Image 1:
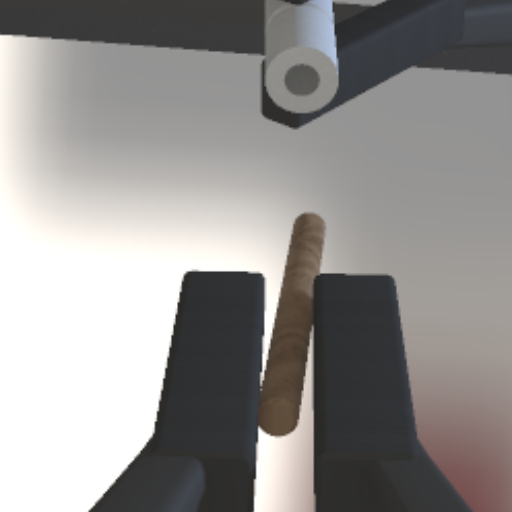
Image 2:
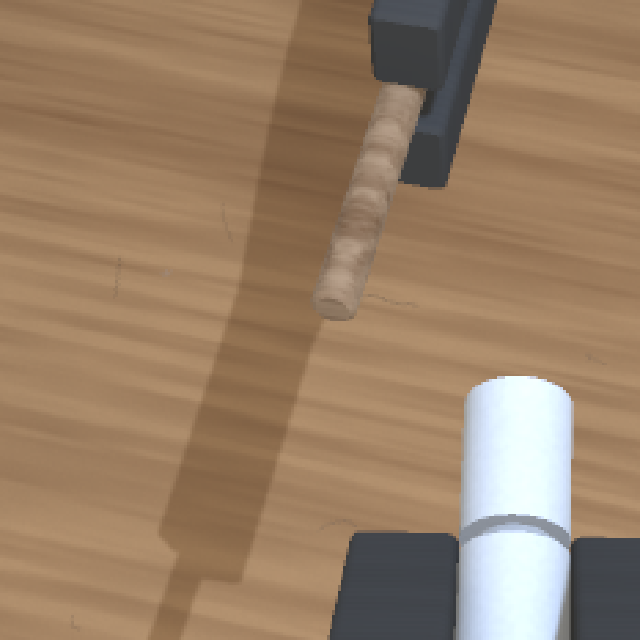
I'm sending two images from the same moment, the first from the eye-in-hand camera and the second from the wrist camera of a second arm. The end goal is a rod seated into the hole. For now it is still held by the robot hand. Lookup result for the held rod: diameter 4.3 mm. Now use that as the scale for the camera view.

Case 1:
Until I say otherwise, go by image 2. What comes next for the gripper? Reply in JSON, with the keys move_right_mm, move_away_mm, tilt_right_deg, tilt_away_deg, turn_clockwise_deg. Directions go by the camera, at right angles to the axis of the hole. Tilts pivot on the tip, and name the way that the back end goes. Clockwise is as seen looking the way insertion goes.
{"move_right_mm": 17.3, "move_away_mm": 0.3, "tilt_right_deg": -10, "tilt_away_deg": -4, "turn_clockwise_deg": 0}
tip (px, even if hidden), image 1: (309, 226)
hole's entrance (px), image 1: (302, 80)
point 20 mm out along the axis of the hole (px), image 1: (304, 150)
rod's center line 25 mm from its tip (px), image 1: (297, 299)
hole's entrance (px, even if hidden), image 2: (518, 405)
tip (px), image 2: (332, 310)
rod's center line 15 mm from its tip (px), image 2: (371, 190)
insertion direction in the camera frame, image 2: [-0.02, 0.88, -0.48]
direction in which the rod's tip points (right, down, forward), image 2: [-0.19, 0.81, -0.55]
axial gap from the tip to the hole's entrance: 9 mm
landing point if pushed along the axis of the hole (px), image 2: (325, 392)
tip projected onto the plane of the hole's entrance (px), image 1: (308, 193)
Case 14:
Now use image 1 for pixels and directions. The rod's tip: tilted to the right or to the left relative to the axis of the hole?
right
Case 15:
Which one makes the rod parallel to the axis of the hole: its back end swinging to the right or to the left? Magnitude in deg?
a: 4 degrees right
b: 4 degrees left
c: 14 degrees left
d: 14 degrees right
a
